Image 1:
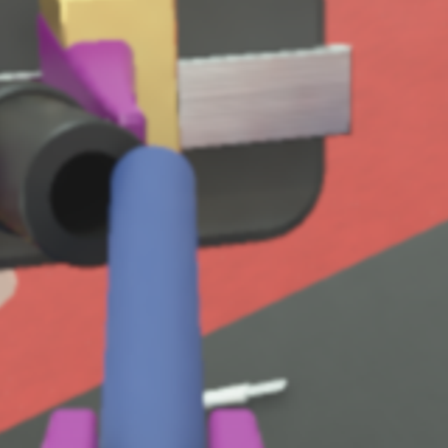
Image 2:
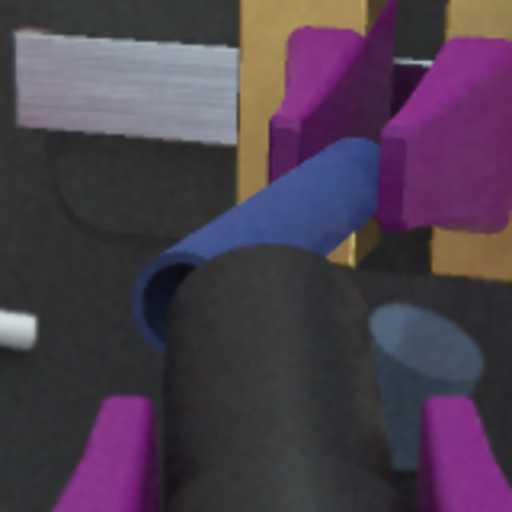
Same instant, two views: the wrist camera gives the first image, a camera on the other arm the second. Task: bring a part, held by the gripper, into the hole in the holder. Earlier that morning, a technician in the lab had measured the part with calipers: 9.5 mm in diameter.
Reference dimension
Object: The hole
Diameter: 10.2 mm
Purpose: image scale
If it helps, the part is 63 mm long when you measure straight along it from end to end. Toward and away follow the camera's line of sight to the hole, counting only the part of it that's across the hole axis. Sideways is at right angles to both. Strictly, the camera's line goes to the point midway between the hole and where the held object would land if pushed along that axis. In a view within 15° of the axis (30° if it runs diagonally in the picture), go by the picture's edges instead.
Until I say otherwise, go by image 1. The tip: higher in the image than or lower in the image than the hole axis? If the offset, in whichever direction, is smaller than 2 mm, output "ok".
higher
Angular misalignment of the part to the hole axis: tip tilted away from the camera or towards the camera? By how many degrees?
7 degrees away
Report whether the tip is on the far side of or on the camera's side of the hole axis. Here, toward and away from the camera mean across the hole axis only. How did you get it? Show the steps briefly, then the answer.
Image 1: tip at [153, 183], hole at [91, 195]
Image 2: tip at [184, 307], hole at [266, 329]
Let g be the gap along the axis, d the offset away from image 1's camera, and s the offset downward in image 1
s ≈ -4.3 mm
In image 1 it looks 5.6 mm out along the axis: 0.32 g + 0.95 d + 0.04 s = 5.6
In image 2 it looks 2.4 mm out along the axis: 0.56 g - 0.39 d - 0.73 s = 2.4
Solving: g = 2.4 mm, d = 5.3 mm
=> far side
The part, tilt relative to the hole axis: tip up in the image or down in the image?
up
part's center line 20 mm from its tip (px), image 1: [153, 275]
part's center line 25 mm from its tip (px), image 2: [267, 244]
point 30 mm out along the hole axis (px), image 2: [252, 156]
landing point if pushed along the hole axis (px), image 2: [184, 321]
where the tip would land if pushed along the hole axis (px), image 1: [147, 181]
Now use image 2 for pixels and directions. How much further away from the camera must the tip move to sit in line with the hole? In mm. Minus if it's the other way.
1.1
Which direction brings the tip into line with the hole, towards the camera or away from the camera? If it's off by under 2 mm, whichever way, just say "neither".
neither
